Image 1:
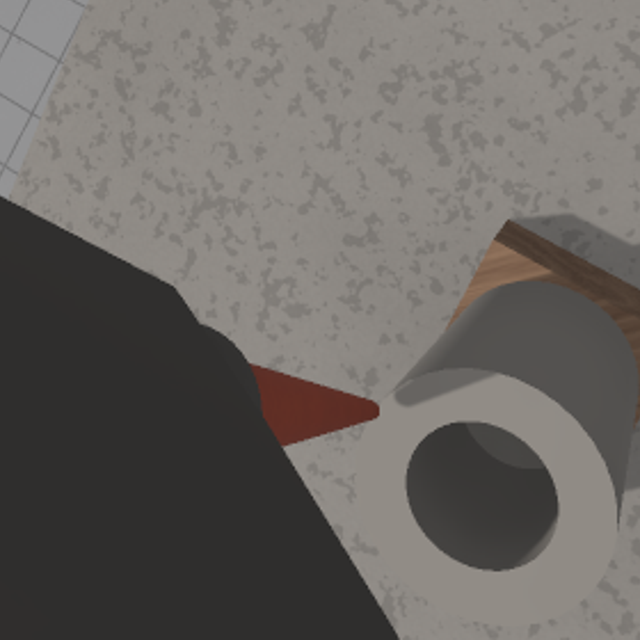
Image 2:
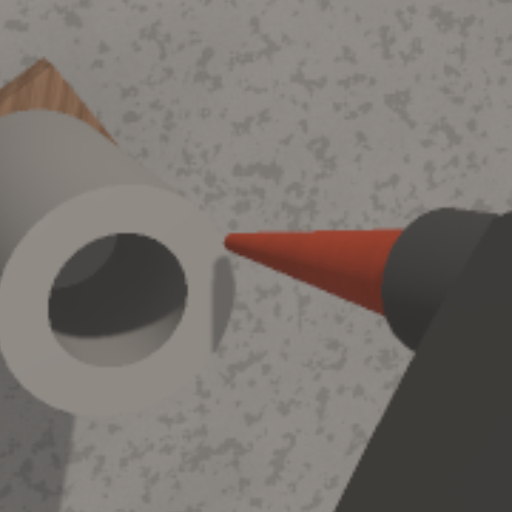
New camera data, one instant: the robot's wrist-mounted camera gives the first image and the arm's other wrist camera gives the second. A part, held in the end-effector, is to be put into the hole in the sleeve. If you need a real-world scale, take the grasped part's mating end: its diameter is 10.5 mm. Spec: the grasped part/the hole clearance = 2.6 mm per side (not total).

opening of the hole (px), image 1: [480, 495]
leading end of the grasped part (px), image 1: [370, 409]
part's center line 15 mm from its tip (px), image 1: [313, 409]
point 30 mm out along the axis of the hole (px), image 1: [433, 592]
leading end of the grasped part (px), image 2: [231, 242]
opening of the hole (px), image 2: [119, 300]
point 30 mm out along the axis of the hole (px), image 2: [178, 369]
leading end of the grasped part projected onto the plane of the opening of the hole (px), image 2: [225, 237]
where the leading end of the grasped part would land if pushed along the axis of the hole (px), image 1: [376, 404]
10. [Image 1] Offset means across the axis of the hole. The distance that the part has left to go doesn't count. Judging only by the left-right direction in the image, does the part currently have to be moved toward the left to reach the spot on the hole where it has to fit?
No
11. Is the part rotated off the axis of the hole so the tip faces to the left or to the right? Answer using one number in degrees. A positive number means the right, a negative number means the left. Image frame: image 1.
+10
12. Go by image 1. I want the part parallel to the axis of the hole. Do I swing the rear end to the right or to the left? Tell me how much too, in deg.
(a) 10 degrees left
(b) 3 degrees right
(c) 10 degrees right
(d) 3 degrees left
c
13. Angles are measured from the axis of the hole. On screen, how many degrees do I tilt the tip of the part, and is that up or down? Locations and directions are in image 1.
12°, up
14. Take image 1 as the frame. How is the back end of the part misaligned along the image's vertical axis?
Tilted up
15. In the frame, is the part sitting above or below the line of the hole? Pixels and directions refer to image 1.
Above
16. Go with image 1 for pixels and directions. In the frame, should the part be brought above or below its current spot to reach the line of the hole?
Below
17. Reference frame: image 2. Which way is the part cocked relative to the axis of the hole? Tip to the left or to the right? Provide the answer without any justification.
left
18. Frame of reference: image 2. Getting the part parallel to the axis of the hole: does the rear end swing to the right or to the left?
left
